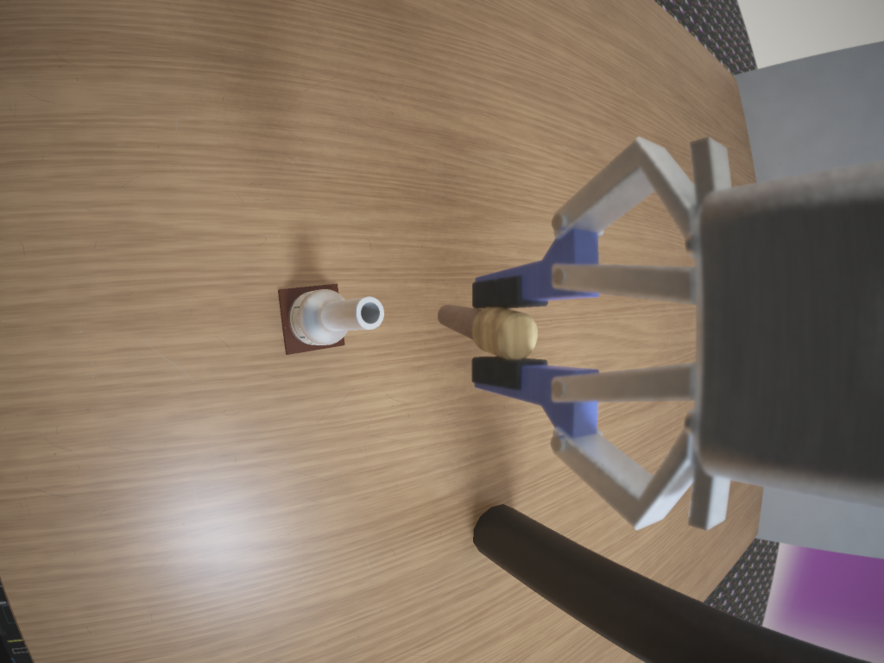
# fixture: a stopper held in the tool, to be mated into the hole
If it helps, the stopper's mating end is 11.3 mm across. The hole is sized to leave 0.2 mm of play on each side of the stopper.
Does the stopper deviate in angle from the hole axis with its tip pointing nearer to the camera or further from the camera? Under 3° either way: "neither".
further
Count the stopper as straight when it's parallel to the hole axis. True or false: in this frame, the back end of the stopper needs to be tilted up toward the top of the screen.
True
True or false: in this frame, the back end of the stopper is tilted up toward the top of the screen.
False
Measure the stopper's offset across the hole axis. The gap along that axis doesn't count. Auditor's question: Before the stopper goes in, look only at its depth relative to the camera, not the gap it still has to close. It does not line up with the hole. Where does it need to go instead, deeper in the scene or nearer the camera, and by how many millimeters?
Deeper in the scene, 10.2 mm
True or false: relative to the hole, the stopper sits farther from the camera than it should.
False
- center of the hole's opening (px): (370, 313)
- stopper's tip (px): (447, 315)
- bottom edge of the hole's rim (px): (371, 323)
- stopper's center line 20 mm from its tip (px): (474, 323)
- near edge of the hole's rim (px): (360, 313)
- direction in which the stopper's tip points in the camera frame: [-0.48, -0.18, 0.86]
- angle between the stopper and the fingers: 10°
